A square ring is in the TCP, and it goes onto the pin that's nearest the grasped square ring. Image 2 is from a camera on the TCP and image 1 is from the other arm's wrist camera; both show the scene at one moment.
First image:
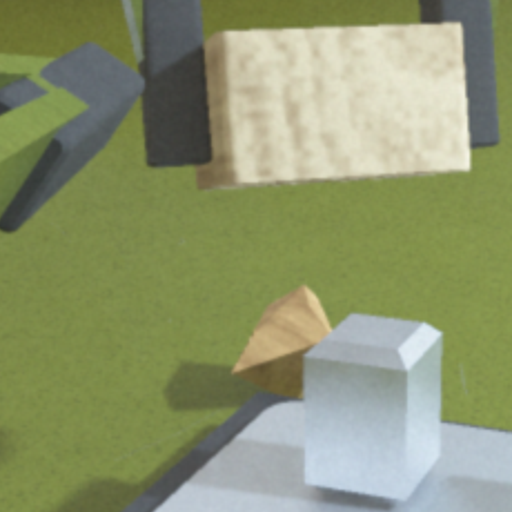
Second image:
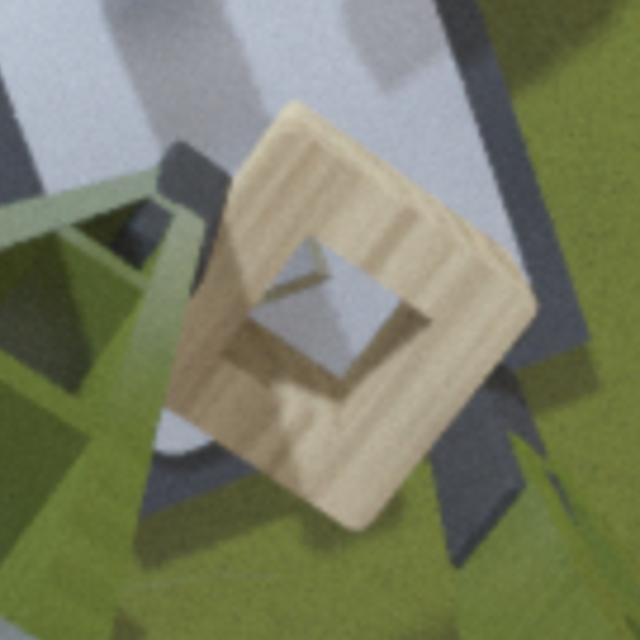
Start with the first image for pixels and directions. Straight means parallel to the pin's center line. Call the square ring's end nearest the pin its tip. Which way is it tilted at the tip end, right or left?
right

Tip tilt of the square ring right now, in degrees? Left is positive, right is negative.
-3.9°

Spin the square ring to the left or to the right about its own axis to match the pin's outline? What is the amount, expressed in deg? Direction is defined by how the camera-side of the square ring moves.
Left, 35.4°

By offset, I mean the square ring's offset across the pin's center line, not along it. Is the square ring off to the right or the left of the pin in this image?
The left

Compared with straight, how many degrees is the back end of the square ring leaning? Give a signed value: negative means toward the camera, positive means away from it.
+15.2°

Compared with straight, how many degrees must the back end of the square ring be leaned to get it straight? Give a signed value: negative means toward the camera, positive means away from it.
-15.2°

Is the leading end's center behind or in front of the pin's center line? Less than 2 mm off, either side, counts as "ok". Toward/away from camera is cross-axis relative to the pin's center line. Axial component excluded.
ok

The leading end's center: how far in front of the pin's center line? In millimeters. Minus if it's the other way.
0.6
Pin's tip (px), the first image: [374, 330]
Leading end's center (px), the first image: [326, 181]
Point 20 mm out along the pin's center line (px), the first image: [374, 188]
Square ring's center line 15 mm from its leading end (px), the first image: [318, 65]
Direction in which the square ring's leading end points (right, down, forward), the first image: [0.07, 0.99, 0.08]
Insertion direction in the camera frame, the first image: [-0.01, 0.94, 0.34]
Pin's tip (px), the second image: [261, 245]
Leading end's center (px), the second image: [325, 287]
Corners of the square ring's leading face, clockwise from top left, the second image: [292, 95], [518, 257], [355, 466], [133, 318]
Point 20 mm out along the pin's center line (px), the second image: [282, 248]
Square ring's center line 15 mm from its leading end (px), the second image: [326, 328]
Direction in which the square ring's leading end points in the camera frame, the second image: [-0.03, -0.28, 0.96]
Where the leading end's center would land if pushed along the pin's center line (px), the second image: [298, 279]
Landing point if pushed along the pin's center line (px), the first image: [328, 332]

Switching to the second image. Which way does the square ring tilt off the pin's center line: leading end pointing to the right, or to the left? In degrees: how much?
Right, 8.7°

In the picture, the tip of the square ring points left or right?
right
